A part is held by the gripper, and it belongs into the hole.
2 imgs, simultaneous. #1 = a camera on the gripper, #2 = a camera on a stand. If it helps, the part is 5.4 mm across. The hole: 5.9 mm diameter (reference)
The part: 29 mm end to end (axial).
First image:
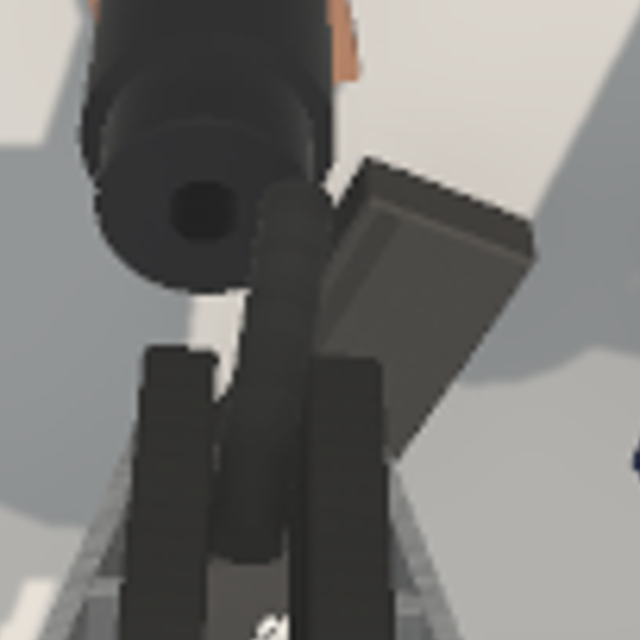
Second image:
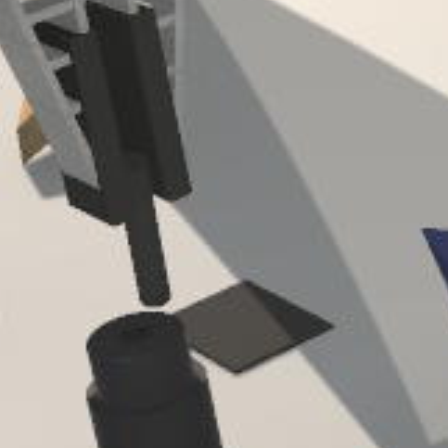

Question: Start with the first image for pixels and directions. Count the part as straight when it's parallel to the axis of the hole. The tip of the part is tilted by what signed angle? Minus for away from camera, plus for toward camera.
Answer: +15°

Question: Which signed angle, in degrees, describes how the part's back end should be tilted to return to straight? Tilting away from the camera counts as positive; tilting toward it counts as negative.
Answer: -15°

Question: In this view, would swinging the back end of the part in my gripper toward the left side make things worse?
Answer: Yes

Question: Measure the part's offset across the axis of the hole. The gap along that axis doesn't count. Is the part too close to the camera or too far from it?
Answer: Too close

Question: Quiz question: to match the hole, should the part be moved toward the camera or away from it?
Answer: Away from it

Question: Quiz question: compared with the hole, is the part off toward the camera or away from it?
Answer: Toward it

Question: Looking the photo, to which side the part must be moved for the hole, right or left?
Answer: Left
